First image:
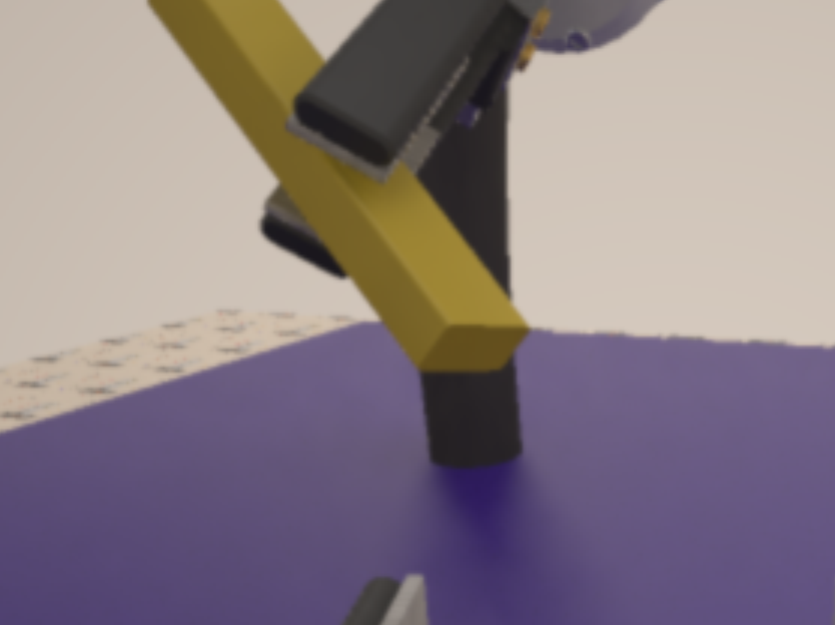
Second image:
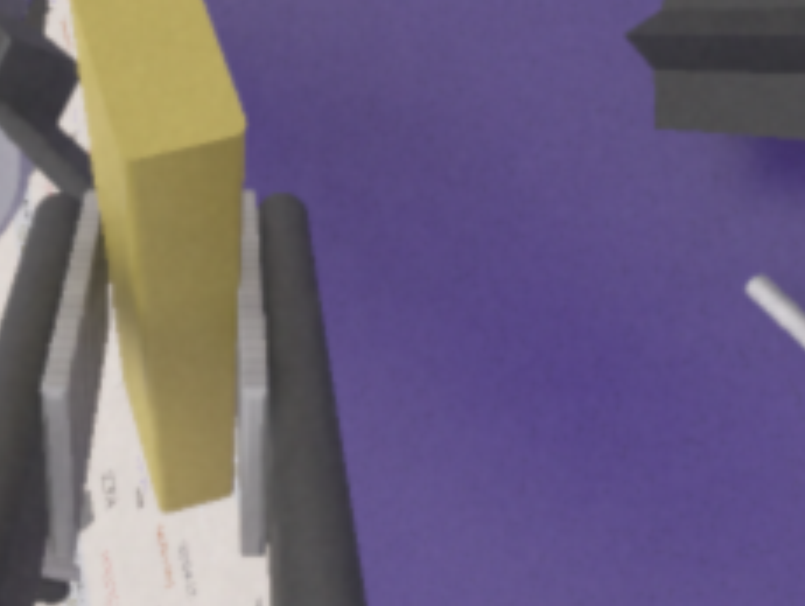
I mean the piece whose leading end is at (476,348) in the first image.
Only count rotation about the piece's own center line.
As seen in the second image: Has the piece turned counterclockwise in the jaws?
yes

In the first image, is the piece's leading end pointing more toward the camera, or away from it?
toward

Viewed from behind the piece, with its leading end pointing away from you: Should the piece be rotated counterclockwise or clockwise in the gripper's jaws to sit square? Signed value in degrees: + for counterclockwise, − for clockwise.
-15.9
